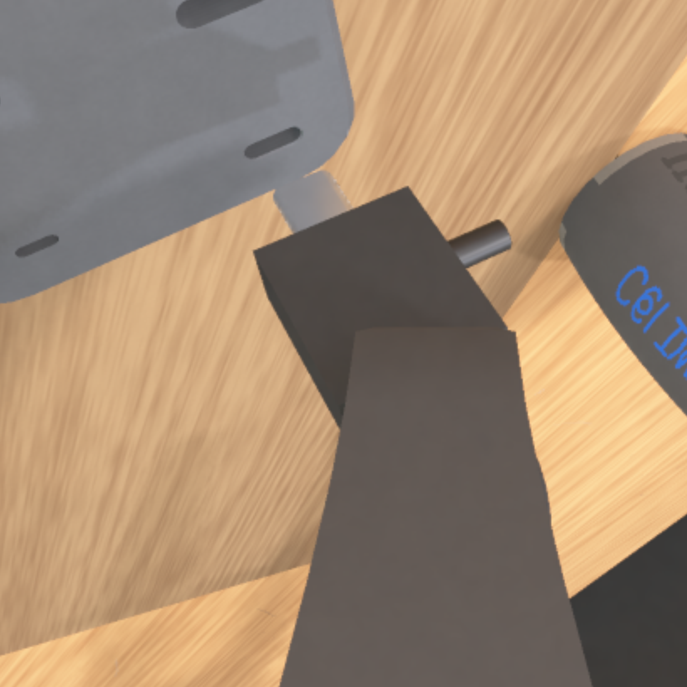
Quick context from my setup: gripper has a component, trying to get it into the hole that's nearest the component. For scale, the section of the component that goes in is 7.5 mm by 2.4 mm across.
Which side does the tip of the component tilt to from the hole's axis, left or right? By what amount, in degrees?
Left, 2°

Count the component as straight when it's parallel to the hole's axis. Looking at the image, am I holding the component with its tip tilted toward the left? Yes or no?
Yes

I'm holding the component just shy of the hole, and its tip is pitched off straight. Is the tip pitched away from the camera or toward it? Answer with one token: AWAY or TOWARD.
AWAY

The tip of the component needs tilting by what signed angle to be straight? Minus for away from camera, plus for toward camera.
+4°

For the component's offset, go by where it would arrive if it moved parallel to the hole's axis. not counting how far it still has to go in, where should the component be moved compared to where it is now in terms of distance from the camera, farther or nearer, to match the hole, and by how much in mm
farther, 5 mm

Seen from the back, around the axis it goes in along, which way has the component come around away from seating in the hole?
Clockwise

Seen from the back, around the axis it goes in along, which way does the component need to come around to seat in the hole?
Counterclockwise
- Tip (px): x=301, y=185
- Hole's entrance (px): x=273, y=144
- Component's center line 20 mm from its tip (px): x=377, y=308
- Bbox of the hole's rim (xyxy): [245, 128, 301, 160]
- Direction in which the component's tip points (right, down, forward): [-0.47, -0.74, 0.48]
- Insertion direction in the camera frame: [-0.44, -0.80, 0.41]
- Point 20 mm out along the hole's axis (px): x=337, y=262
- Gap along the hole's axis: 0.012 m
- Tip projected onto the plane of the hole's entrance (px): x=262, y=114
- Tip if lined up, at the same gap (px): x=310, y=213
